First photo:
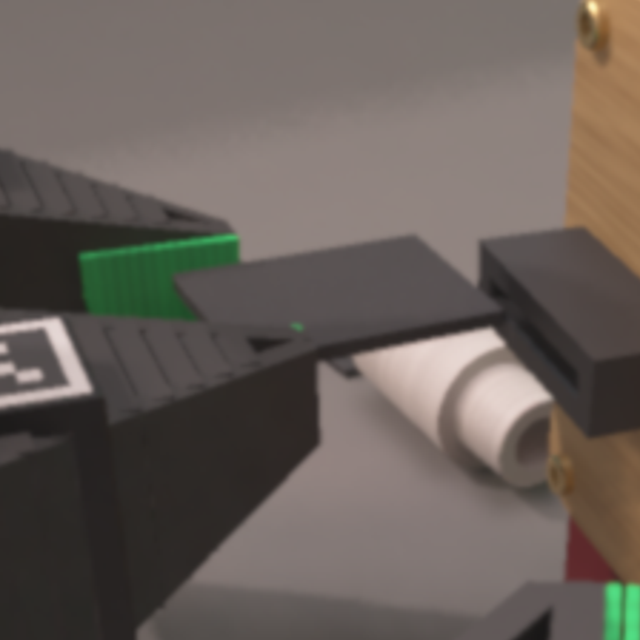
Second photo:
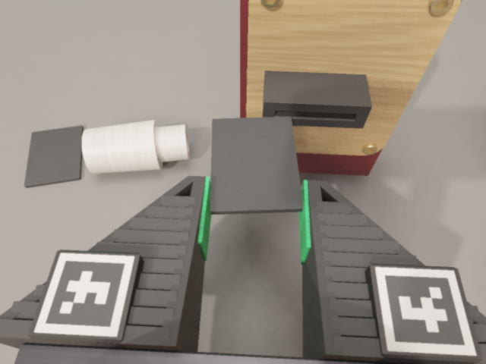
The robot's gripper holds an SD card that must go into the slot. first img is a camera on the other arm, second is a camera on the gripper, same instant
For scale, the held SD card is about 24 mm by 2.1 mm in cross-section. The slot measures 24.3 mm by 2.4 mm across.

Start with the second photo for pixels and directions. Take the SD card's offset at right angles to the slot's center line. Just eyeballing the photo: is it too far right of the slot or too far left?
It's too far left.
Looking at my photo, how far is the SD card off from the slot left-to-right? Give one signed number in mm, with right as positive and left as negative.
-19.2 mm
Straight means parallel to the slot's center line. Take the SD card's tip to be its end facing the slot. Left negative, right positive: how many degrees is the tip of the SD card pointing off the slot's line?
-5°
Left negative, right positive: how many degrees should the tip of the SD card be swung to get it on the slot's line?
5°
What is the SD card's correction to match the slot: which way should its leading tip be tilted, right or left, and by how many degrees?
Right, 5 degrees
